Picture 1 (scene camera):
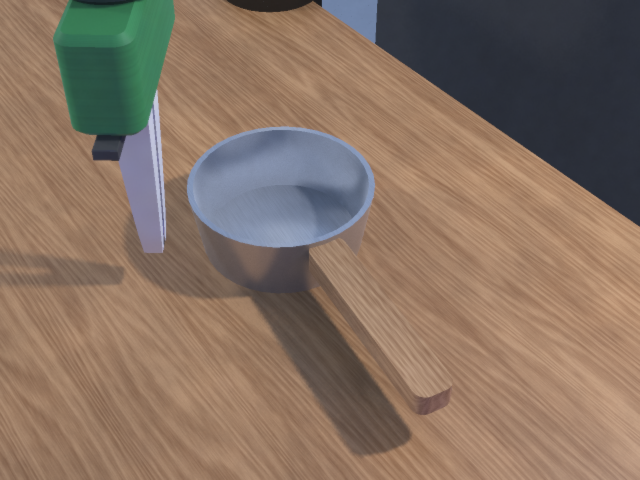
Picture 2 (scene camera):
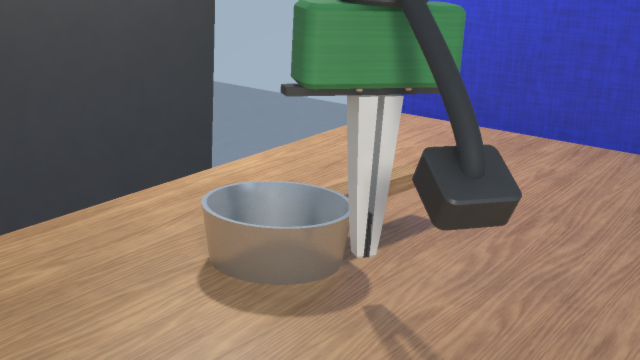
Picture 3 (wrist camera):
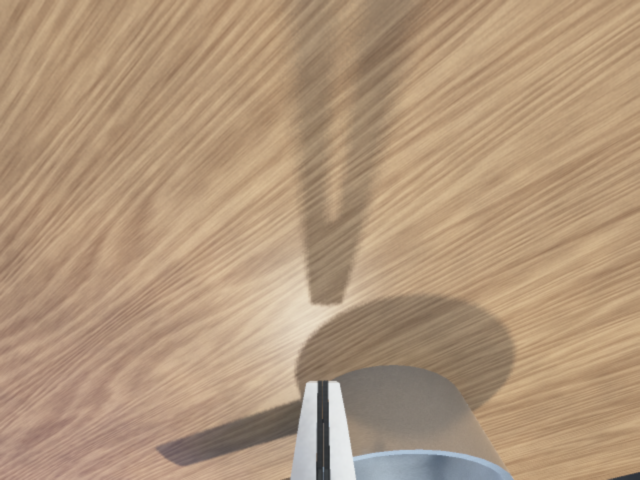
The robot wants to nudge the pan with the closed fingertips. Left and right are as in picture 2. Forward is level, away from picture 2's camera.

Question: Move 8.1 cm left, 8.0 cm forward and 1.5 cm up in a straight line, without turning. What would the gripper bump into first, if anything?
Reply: The pan
